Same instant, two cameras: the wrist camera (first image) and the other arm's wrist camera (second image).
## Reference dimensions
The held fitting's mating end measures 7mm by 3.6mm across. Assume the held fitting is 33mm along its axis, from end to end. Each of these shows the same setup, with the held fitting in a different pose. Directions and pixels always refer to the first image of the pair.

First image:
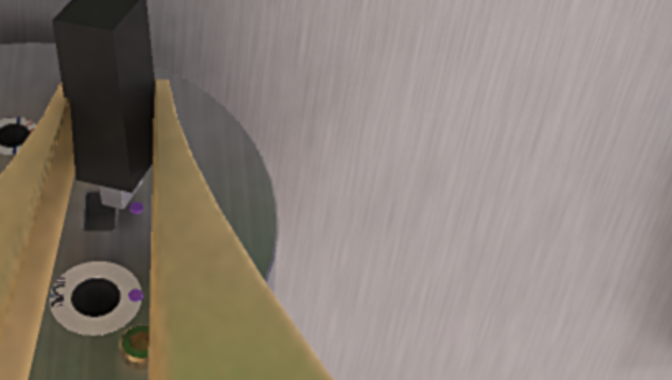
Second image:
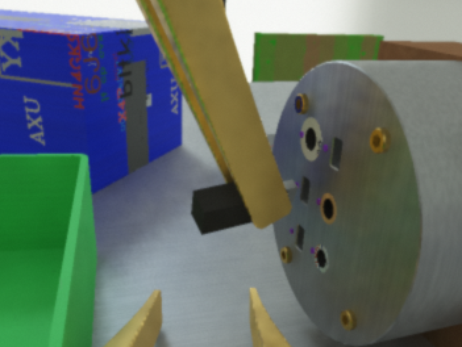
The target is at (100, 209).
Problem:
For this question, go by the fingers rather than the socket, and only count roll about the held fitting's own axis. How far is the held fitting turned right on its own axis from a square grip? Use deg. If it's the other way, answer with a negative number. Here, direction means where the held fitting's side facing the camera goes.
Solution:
-25

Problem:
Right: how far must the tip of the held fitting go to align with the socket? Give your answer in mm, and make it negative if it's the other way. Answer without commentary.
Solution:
-3.5

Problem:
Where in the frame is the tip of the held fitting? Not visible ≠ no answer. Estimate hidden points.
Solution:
(122, 192)

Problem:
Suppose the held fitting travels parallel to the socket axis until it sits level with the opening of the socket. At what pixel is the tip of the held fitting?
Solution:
(123, 203)

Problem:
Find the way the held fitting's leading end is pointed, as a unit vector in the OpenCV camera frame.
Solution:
[0.06, 0.86, 0.51]

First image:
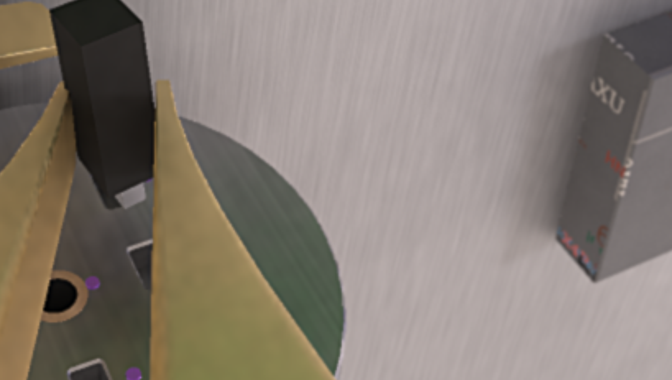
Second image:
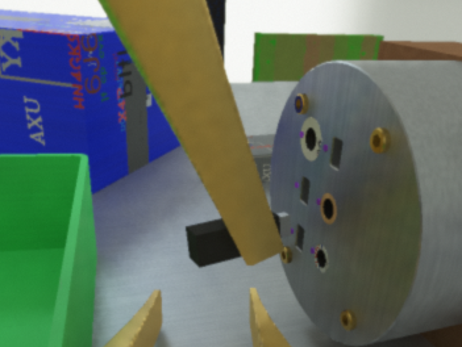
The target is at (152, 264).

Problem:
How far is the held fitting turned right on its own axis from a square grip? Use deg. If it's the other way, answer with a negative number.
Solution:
28

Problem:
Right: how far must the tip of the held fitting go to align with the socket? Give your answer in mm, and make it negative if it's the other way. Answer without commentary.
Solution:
3.8

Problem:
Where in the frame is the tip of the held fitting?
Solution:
(124, 191)

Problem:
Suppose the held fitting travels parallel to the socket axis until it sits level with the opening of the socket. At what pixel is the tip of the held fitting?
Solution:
(125, 213)

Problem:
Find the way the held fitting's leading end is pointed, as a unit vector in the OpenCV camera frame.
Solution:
[0.09, 0.81, 0.57]

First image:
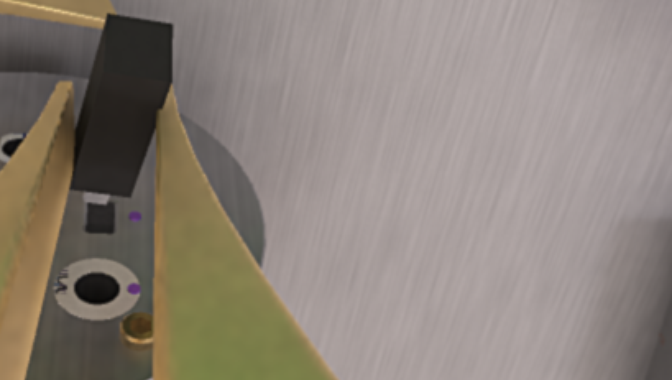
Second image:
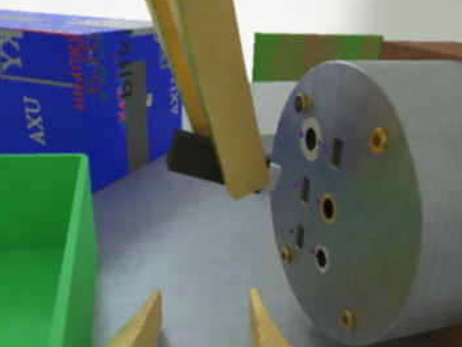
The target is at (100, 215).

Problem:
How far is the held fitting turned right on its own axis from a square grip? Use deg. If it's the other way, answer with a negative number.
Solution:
-2

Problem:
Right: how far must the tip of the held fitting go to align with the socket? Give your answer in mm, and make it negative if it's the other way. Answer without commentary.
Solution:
1.1

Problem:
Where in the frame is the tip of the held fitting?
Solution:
(95, 184)

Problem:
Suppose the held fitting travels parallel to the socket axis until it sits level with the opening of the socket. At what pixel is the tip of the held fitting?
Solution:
(92, 238)

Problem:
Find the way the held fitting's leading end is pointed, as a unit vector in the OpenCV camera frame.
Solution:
[-0.24, 0.67, 0.71]

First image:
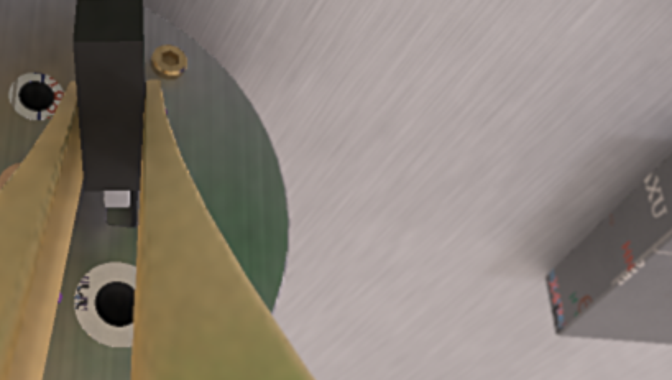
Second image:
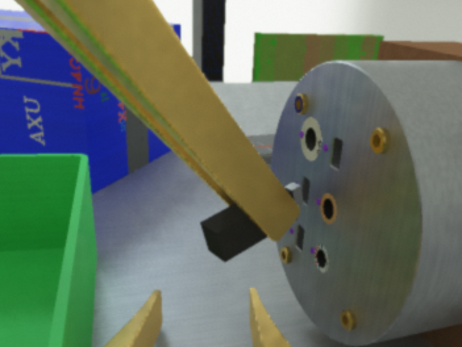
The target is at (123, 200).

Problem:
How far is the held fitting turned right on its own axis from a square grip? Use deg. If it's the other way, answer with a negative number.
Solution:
0

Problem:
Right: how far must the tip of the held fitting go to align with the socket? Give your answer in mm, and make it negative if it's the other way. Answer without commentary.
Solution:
1.3

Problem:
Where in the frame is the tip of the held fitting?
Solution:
(117, 191)

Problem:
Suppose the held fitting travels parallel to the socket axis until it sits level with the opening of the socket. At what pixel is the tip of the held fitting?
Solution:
(114, 199)

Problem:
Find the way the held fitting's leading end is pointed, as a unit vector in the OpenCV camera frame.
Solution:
[0.00, 0.81, 0.59]
